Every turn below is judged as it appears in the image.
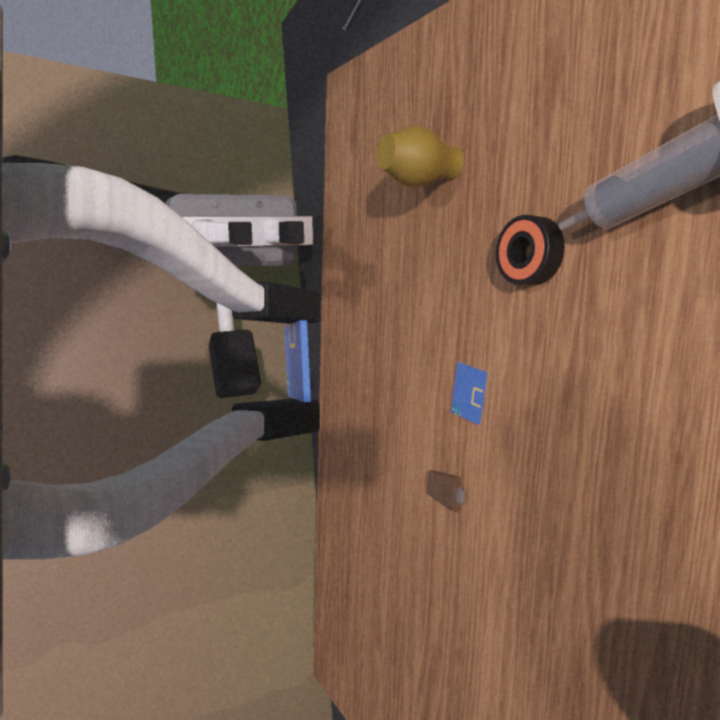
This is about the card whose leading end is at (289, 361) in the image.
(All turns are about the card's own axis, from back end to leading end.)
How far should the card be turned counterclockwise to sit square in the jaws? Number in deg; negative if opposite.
-3
